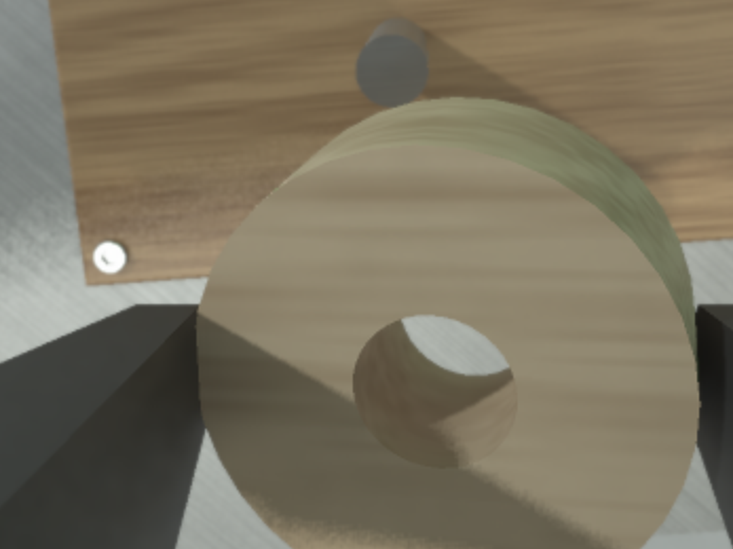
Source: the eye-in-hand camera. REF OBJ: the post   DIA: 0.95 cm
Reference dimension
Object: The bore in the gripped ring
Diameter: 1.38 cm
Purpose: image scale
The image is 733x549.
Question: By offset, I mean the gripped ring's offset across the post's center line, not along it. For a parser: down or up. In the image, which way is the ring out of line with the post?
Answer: down
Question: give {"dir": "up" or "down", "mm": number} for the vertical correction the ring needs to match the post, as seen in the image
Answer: {"dir": "up", "mm": 19}
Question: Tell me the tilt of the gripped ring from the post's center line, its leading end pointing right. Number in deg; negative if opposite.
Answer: +12
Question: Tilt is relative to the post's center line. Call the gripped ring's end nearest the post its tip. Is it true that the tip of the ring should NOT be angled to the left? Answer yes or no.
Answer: no
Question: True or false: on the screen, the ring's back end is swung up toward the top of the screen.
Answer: False
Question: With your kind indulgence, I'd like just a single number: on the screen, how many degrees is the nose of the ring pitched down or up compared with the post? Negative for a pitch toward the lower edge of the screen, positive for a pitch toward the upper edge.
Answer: +6°
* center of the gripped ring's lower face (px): (469, 310)
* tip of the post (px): (391, 71)
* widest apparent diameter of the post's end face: 73 px
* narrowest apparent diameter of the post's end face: 72 px
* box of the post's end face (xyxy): [355, 34, 428, 107]
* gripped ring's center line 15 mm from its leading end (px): (438, 382)
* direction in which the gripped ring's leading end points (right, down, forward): [0.22, -0.27, 0.94]
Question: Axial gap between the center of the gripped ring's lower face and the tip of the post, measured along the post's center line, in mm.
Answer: Hard to tell when looking along the axis: about 36 to 51 mm. A side view would settle it.
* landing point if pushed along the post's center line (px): (456, 213)
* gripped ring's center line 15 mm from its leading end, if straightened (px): (477, 367)
